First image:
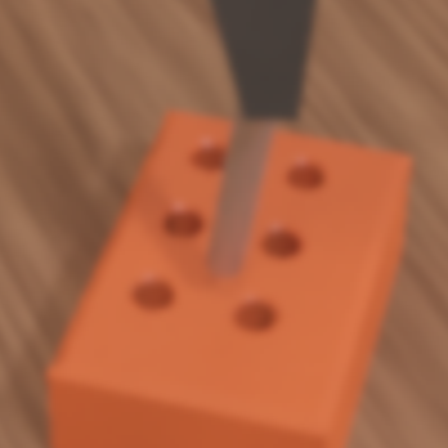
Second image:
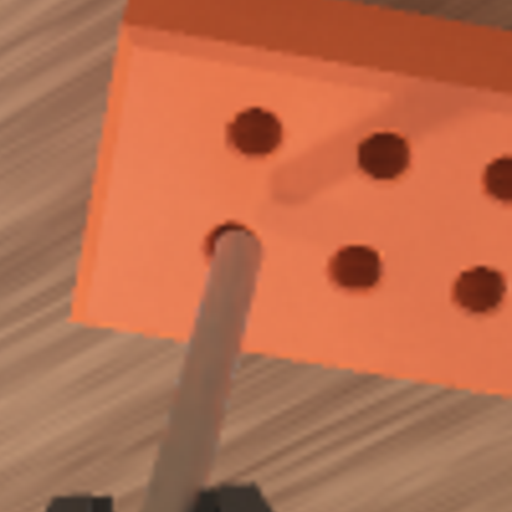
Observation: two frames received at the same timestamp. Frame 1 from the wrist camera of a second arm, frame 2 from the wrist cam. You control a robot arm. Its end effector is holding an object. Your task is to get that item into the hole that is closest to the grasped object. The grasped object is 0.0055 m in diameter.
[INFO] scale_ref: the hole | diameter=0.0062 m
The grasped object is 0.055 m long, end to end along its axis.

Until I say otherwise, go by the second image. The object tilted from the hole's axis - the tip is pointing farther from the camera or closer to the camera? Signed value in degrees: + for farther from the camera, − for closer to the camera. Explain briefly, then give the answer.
If it were straight, the object would be seen about 29° from end-on
It's seen about 37° from end-on
Its tail end leans 37 - 29 = 8° farther from the camera, so its tip points closer to the camera
Answer: -8

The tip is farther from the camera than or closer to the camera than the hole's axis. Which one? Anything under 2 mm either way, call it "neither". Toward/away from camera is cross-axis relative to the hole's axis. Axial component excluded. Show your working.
The second image: tip at (239, 250), hole at (232, 248)
The first image: tip at (224, 262), hole at (255, 313)
Let g be the gap along the axis, d the offset away from the second image's camera, and s the offset to the right in the second image
s ≈ 0.9 mm
In the second image it looks 0.2 mm out along the axis: 0.48 g + 0.87 d = 0.2
In the first image it looks 7.0 mm out along the axis: 0.68 g - 0.06 d + 0.73 s = 7.0
Solving: g = 8.9 mm, d = -4.7 mm
Answer: Closer

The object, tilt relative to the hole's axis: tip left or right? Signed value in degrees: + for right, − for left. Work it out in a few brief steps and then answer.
Tip at (239, 250)
30 mm back along its center line: (192, 429)
If it were straight, that would be at (233, 401)
The difference has a component of 39.3 px left
At about 10.26 px/mm, that's 39.3 / 10.26 = 3.8 mm
Its tail end leans asin(3.8 / 30) = 7° that way, so its tip points right
Answer: +7
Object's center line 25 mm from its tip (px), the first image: (248, 150)
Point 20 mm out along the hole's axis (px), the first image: (259, 213)
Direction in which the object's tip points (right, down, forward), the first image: [-0.16, 0.65, 0.74]
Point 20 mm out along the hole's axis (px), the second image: (227, 338)
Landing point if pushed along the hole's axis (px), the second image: (241, 213)
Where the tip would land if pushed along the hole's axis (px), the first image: (223, 305)
